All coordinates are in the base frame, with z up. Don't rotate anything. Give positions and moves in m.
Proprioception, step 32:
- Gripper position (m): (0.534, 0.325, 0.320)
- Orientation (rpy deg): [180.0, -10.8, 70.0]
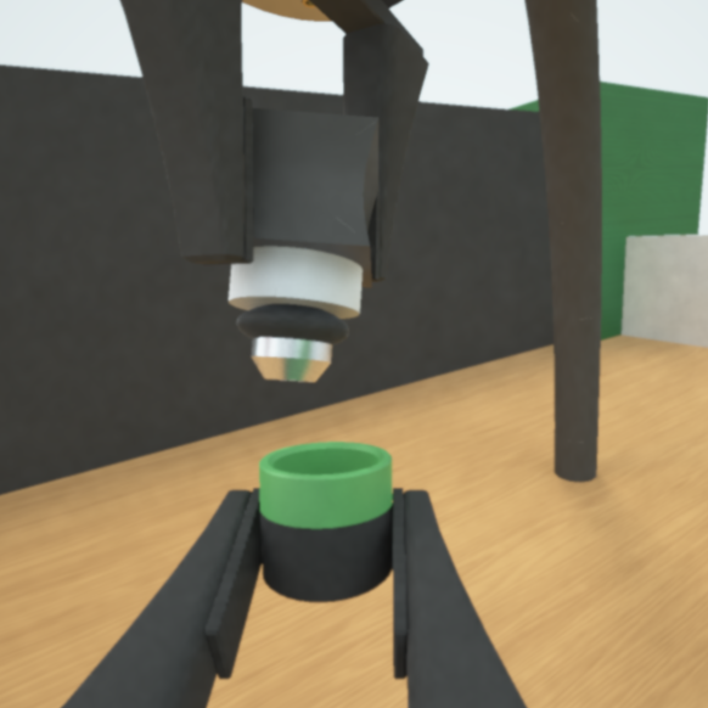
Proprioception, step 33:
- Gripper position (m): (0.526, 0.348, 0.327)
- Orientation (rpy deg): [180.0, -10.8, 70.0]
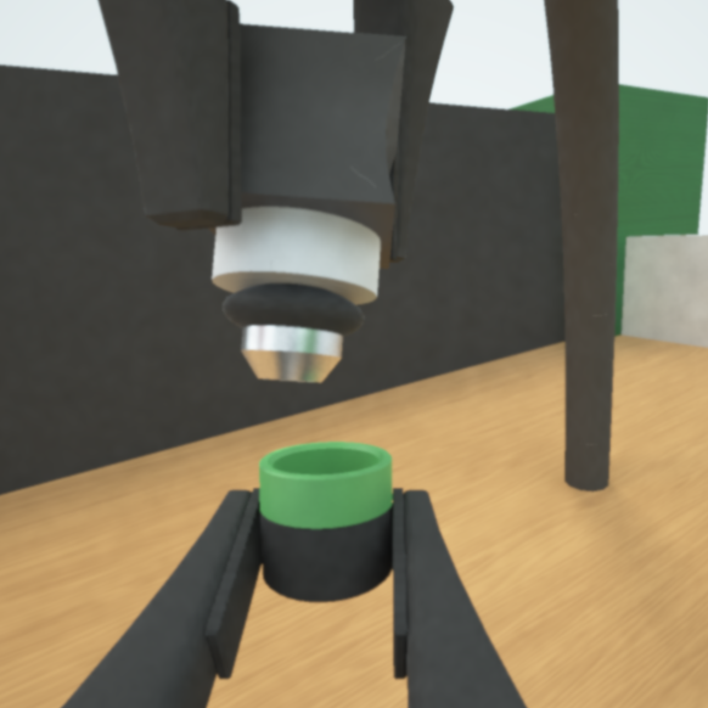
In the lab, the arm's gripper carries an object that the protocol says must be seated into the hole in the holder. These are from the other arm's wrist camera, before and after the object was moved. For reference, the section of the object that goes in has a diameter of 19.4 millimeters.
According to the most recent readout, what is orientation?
[180.0, -10.8, 70.0]
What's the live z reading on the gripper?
0.327
